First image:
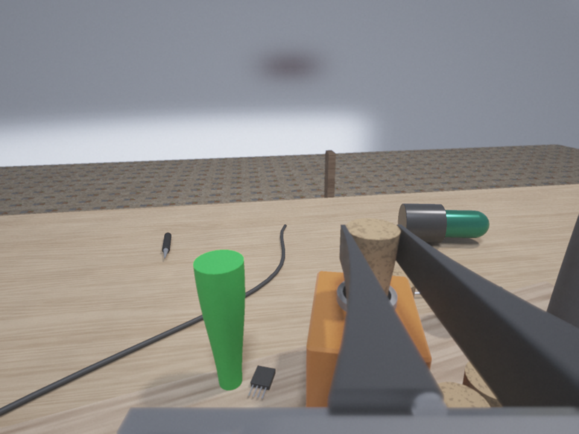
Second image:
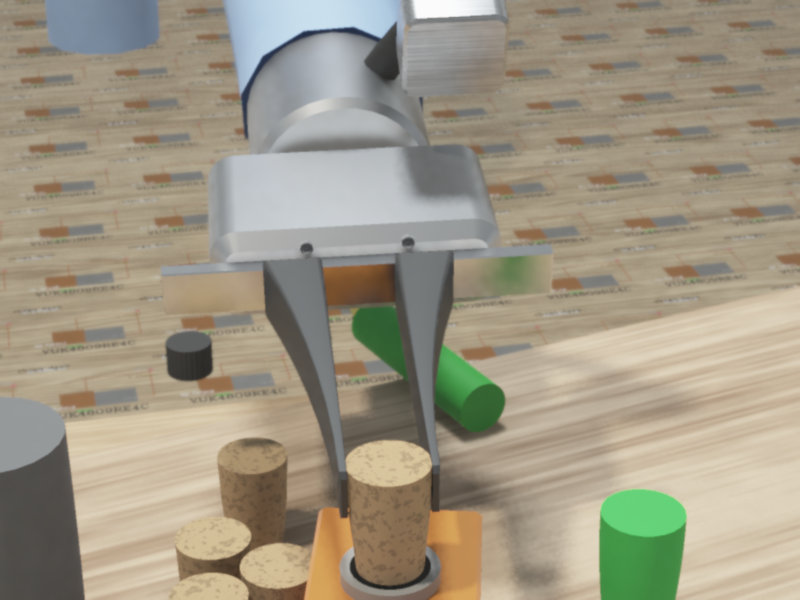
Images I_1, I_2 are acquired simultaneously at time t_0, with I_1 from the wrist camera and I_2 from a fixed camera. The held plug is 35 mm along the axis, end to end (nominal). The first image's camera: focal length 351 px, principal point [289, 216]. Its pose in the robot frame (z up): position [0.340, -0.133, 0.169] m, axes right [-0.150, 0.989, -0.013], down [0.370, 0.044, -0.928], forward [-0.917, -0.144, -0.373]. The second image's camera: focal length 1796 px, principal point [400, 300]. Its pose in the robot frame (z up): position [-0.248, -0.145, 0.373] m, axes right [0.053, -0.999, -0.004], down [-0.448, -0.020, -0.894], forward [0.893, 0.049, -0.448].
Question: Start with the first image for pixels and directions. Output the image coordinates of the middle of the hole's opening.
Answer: [366, 292]

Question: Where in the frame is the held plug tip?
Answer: [366, 292]

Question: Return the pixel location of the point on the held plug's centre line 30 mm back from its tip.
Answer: [371, 238]

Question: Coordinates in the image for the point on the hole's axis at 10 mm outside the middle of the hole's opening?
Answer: [368, 275]

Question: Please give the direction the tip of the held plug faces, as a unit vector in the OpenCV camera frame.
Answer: [0.01, 0.93, 0.37]

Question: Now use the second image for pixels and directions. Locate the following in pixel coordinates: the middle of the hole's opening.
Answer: [390, 565]

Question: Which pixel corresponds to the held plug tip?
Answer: [390, 565]

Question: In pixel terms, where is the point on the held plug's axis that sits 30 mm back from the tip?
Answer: [388, 478]

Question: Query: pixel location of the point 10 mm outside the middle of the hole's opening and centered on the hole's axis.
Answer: [390, 537]

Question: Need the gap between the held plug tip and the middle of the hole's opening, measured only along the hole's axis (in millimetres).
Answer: 0.2 mm

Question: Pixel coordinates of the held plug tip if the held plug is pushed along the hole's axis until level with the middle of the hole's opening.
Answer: [390, 565]

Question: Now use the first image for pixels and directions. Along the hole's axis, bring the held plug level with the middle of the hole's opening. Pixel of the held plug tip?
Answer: [366, 292]

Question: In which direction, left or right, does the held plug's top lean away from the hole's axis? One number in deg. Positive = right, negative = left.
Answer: 0

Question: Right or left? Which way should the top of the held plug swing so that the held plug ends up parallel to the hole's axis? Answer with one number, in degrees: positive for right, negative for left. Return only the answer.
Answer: 0

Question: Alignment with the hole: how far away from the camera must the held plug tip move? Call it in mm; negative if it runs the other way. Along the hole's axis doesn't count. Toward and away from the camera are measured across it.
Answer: 0.0

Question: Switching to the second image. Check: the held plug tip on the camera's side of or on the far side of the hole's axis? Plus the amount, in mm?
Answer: 0.0 mm
